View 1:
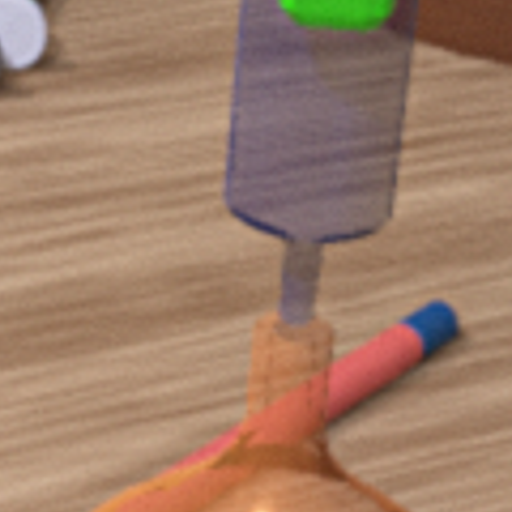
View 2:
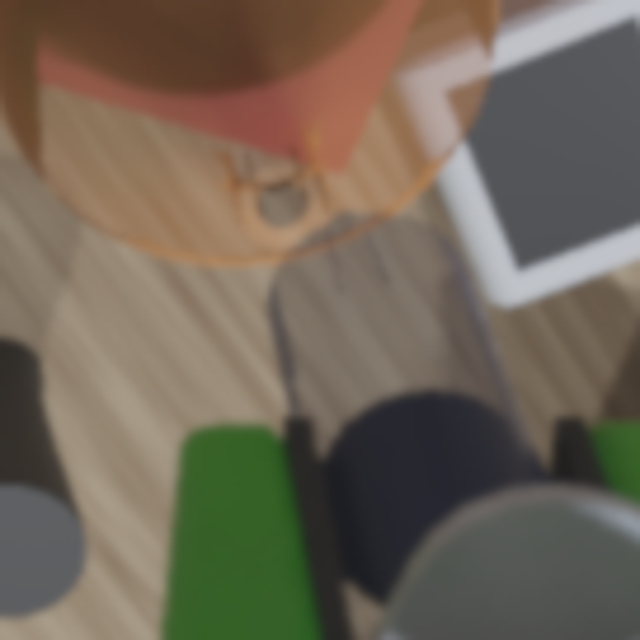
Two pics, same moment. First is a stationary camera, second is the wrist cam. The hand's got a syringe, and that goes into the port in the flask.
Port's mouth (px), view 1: (294, 330)
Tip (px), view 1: (296, 317)
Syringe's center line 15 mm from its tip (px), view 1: (311, 169)
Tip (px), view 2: (345, 227)
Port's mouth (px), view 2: (282, 206)
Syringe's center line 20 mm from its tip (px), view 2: (386, 359)
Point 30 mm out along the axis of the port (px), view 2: (332, 407)
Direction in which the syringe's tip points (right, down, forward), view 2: [-0.02, -0.47, 0.88]
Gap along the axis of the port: 3.8 mm
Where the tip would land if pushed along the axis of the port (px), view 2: (339, 205)
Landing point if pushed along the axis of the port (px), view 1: (292, 354)
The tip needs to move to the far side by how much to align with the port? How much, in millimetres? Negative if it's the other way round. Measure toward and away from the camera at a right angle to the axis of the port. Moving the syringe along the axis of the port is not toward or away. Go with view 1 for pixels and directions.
4.4
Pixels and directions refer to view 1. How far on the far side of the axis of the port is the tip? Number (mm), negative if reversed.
-4.4
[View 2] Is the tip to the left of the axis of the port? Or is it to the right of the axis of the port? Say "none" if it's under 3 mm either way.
Right
